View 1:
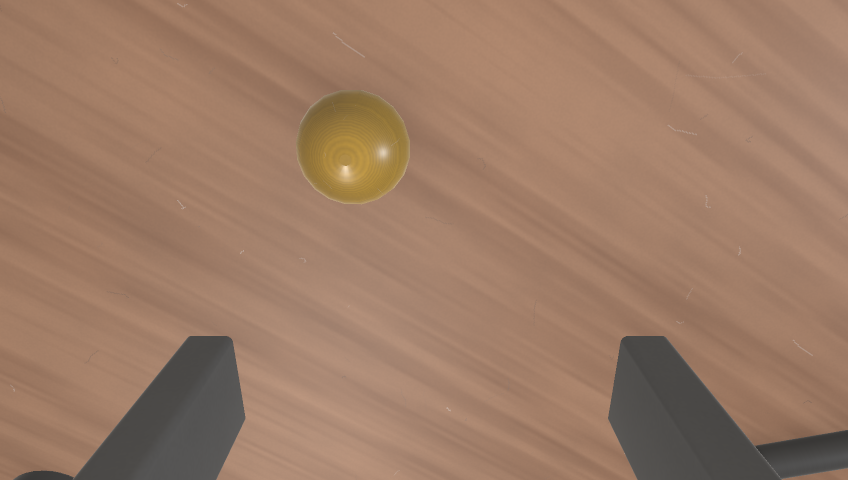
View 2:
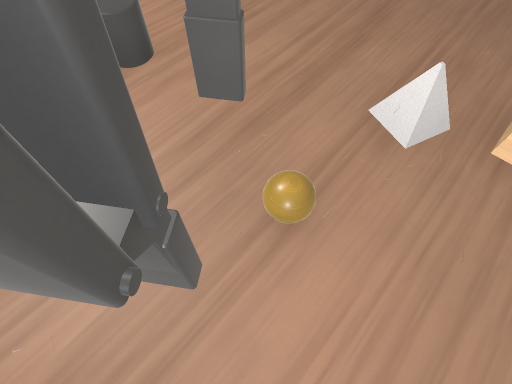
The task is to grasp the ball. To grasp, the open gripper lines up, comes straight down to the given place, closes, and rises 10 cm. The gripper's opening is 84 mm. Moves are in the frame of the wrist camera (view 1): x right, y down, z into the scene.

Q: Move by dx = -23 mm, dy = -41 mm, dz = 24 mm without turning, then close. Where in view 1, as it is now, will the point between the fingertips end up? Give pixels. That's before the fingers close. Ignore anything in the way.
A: (340, 205)

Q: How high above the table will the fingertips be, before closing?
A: 30 mm

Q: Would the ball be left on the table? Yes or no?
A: Yes

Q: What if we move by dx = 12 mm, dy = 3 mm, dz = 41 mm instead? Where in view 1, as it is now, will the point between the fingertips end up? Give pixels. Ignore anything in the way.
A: (464, 351)

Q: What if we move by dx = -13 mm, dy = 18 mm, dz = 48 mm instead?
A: (385, 395)
